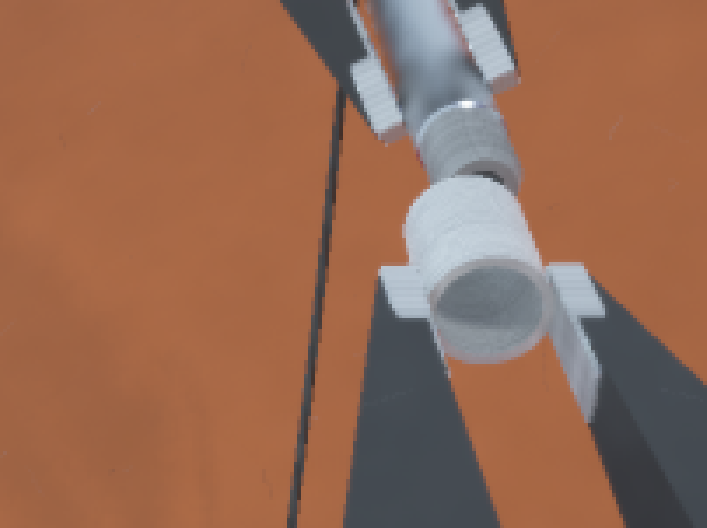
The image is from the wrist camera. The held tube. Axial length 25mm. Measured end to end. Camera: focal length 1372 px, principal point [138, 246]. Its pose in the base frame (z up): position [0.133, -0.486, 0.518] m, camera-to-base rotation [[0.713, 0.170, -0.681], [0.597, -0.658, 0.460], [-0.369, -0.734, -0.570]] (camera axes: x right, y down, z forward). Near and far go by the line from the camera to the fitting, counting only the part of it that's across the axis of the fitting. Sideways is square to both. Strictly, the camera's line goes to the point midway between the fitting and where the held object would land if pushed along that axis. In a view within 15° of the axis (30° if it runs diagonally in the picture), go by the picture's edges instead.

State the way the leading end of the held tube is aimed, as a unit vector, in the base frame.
[-0.64, 0.76, -0.13]
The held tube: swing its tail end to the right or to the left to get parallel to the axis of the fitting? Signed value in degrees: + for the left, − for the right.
-2
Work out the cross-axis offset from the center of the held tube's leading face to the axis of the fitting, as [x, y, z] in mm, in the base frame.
[3.7, 3.3, 0.2]
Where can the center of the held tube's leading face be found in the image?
[463, 226]
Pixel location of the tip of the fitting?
[482, 191]
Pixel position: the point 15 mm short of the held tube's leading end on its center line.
[478, 274]
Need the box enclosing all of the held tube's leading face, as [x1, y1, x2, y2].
[404, 175, 522, 276]
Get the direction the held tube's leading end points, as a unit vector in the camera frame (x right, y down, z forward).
[0.05, -0.51, 0.86]
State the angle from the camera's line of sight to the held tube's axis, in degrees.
31
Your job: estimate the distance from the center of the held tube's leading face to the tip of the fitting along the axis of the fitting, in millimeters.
9
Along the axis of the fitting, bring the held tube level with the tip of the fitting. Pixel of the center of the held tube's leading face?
[453, 201]
